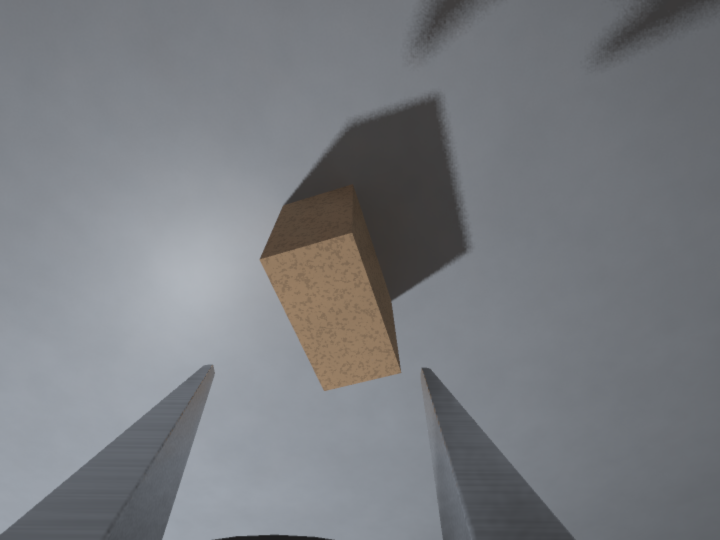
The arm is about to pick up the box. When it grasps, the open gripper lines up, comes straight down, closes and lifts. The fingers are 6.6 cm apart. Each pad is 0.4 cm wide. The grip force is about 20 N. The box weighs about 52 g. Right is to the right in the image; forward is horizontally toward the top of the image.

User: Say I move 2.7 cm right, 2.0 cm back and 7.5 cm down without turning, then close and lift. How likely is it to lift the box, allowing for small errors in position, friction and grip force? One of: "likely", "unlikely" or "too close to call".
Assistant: unlikely
